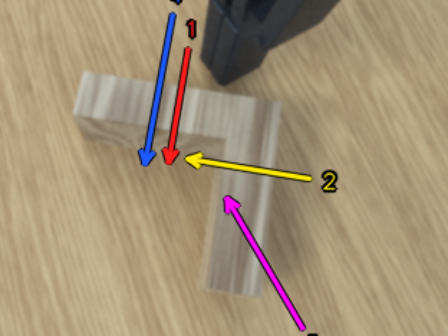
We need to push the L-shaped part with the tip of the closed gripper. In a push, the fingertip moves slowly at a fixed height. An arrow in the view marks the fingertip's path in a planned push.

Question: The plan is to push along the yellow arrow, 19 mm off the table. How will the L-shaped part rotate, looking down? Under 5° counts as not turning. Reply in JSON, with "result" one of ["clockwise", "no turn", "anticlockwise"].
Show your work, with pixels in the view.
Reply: The push goes from (309, 178) to (188, 158).
In the view, it goes mostly left.
The center of mass is at (199, 161).
The push's line passes through the center of mass.
Pushing left, through the center of mass, slides it with almost no turn.
Answer: {"result": "no turn"}
